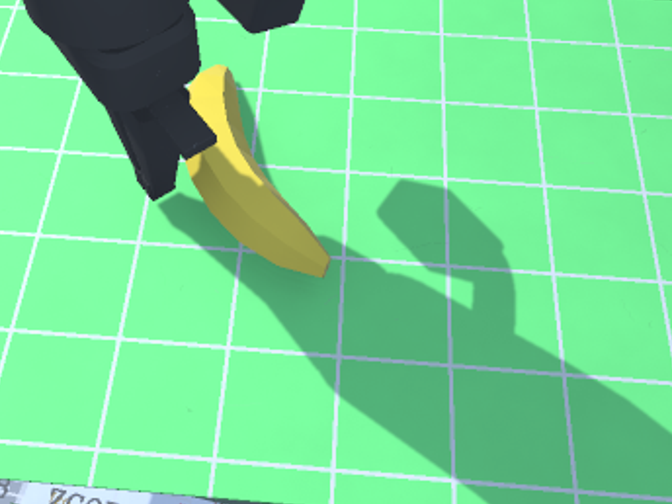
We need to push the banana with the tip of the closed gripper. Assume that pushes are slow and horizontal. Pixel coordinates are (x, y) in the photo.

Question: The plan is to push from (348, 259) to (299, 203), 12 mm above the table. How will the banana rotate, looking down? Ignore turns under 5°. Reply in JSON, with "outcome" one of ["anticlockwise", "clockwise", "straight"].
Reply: {"outcome": "straight"}
